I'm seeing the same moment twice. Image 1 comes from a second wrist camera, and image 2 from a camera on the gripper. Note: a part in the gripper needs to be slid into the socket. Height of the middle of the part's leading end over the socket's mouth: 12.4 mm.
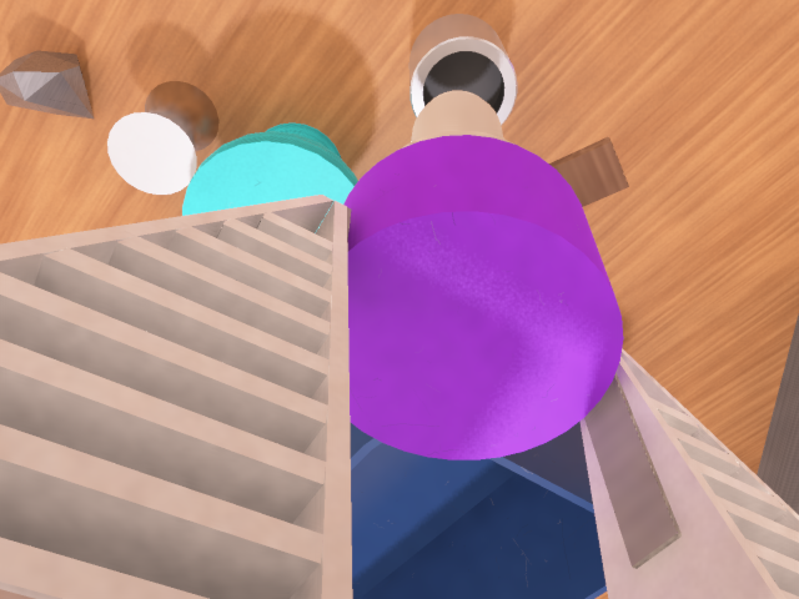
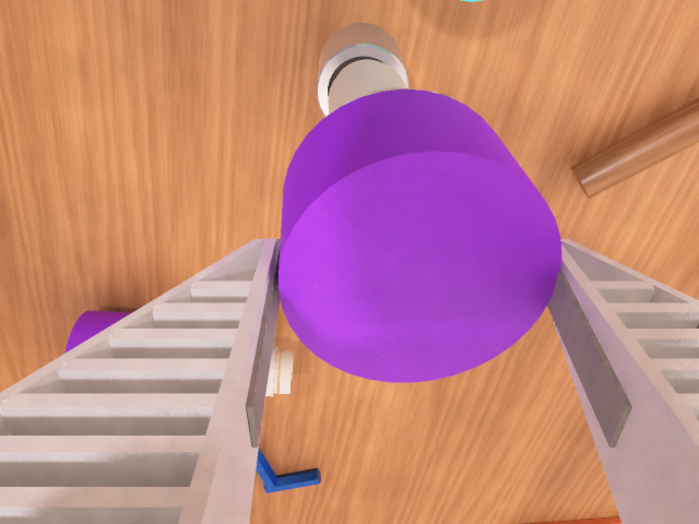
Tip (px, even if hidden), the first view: (456, 127)
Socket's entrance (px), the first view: (463, 93)
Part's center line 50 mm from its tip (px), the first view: (458, 240)
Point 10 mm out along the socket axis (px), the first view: (467, 107)
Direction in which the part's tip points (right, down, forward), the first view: [0.07, -0.56, 0.83]
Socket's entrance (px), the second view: (362, 92)
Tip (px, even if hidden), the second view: (365, 93)
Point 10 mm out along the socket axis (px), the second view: (364, 105)
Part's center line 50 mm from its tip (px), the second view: (392, 187)
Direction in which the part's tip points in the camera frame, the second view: [-0.07, -0.56, 0.83]
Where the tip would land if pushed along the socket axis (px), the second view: (363, 76)
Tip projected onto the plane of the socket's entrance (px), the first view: (453, 107)
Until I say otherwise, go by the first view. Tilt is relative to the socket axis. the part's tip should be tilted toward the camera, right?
yes
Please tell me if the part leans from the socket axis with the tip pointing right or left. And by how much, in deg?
Right, 3 degrees
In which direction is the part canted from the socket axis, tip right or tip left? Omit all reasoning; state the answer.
Right
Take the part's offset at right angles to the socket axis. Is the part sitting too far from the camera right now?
Yes
